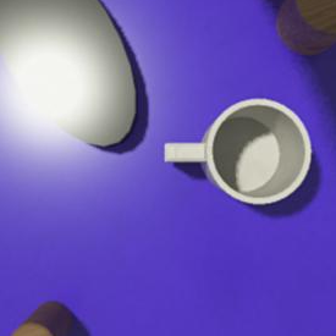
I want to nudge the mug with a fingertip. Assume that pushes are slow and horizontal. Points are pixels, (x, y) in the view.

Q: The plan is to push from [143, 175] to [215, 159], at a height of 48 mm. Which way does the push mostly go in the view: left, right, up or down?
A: right

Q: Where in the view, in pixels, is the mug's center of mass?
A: [239, 153]

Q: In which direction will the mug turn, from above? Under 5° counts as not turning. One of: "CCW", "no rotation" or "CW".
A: no rotation
